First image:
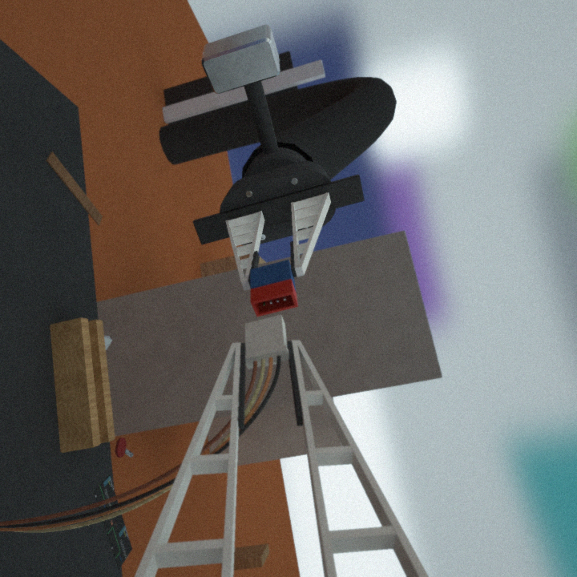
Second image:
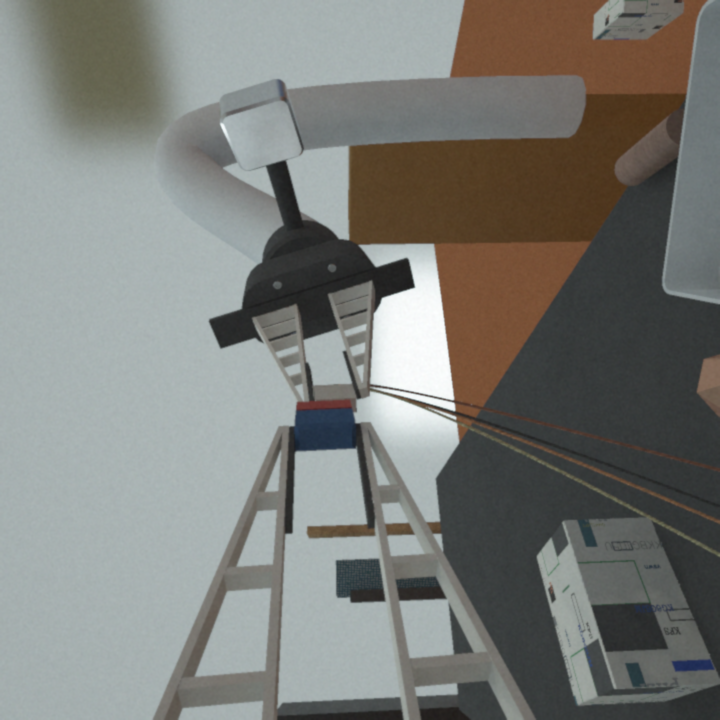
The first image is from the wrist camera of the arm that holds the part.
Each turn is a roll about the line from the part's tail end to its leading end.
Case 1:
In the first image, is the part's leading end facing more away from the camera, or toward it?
Away
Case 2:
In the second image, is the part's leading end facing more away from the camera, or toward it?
Toward
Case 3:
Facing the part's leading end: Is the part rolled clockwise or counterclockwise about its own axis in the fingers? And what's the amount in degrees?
16° clockwise
